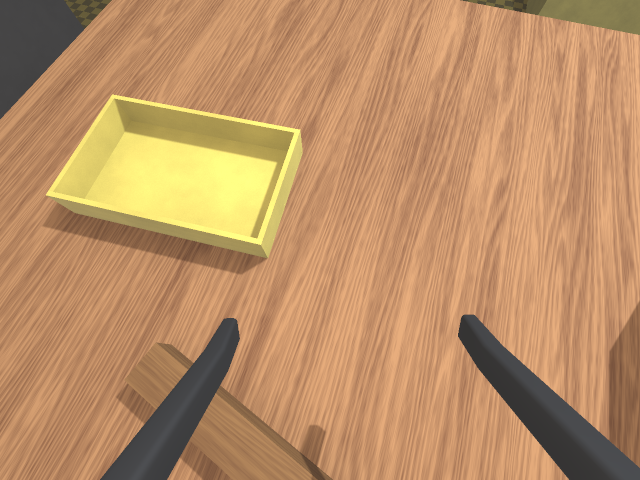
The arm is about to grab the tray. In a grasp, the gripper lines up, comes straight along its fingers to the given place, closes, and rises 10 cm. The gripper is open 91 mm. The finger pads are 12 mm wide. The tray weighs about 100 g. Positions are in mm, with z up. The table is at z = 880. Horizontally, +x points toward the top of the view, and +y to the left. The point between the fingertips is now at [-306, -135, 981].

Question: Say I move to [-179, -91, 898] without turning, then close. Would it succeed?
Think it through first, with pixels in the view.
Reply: Open fingertips: [226, 180] and [338, 178]
Their height above the table: 18 mm
Way in: clear.
The fingers overlap it by 21 mm from their tips.
Width at the pads: 8 mm
Once gripped, the pads press on it head-on.
Weight: about 100 g
Center of mass: [188, 175]
The pads can hold that.
Answer: Yes

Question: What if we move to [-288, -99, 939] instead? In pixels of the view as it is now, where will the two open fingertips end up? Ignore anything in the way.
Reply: [197, 305] and [359, 302]

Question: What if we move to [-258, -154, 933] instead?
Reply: [298, 257] and [446, 254]
